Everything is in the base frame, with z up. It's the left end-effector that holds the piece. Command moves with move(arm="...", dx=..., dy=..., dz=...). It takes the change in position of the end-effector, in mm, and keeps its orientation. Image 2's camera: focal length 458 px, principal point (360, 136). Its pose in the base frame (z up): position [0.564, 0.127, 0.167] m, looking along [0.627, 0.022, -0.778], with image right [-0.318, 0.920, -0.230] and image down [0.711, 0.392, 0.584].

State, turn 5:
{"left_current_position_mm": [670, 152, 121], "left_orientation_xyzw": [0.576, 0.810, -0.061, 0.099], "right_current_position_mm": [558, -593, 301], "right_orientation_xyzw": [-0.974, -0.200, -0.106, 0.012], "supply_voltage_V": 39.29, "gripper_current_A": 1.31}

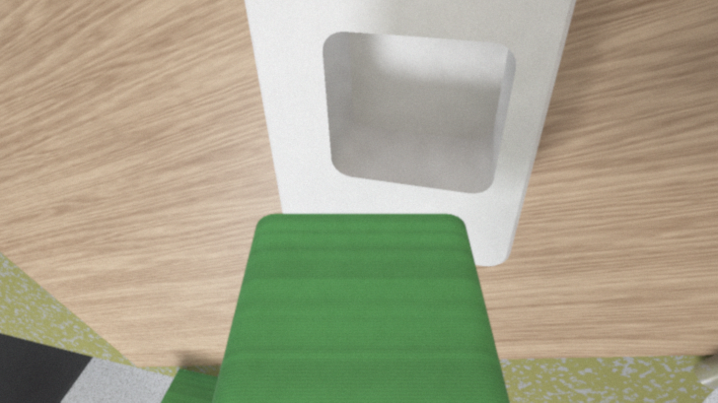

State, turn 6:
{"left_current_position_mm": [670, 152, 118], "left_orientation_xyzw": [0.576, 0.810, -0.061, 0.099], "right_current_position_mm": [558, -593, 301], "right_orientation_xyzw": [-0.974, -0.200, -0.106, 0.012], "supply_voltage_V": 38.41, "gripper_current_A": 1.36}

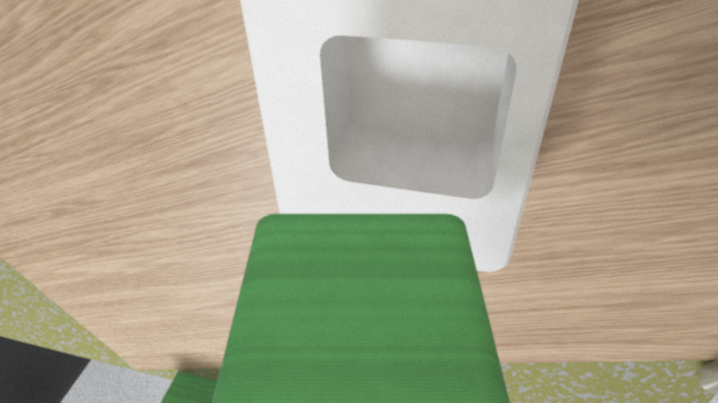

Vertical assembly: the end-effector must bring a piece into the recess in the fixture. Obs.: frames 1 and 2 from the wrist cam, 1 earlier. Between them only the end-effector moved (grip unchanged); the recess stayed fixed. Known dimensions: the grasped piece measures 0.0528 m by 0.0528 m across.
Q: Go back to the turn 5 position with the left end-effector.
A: move(arm="left", dx=0, dy=0, dz=3)
